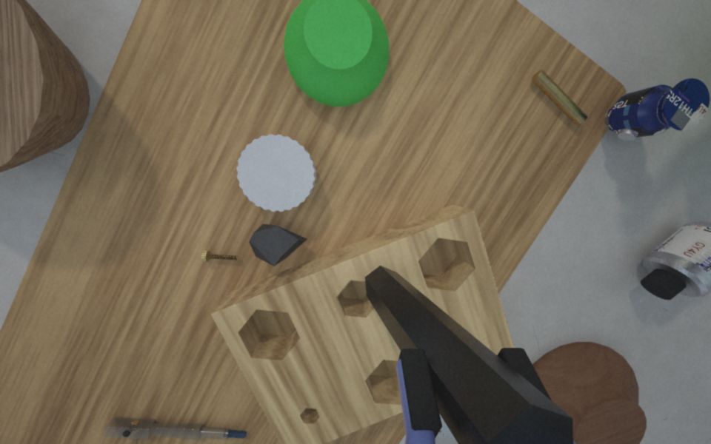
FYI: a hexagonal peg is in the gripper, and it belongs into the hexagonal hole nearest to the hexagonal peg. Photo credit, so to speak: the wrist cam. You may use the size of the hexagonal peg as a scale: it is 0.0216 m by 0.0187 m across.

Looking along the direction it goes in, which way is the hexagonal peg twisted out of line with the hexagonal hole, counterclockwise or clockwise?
It's twisted 16.1° clockwise out of line.
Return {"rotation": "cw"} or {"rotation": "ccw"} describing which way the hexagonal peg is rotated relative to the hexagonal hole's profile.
{"rotation": "cw"}
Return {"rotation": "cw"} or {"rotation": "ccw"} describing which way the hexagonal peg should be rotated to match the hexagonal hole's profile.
{"rotation": "ccw"}
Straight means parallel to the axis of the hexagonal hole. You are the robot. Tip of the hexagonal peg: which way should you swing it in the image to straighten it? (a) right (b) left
a
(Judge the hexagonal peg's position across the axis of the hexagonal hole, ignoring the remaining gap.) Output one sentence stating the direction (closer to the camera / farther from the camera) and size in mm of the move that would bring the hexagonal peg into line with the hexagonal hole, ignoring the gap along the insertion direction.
Move it 6.3 mm farther from the camera.
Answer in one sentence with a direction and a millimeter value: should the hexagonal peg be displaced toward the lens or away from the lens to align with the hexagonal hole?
It should be displaced 6.3 mm away from the lens.
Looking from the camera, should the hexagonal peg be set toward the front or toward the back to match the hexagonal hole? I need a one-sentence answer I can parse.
It should be set toward the back.
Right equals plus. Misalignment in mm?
15.3 mm
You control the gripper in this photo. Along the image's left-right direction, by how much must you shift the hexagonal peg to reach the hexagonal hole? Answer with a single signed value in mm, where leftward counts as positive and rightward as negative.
+15.3 mm
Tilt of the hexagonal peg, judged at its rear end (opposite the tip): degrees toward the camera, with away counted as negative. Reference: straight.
2.7°
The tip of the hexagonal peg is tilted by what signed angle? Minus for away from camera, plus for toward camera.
-2.7°
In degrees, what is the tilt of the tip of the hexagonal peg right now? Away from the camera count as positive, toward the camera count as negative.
+2.7°
